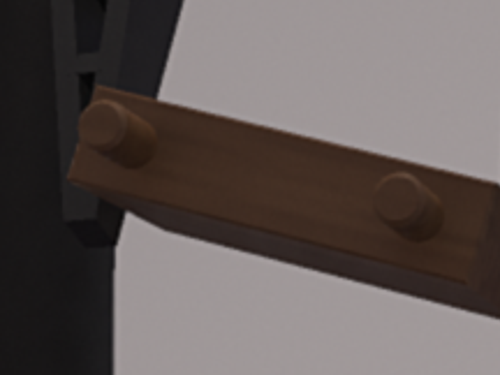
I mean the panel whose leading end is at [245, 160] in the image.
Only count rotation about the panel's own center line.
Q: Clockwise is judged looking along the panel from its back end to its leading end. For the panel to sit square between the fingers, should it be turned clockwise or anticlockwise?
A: Clockwise

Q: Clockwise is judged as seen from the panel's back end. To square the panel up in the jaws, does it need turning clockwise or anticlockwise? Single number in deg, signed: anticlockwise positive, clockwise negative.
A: -18
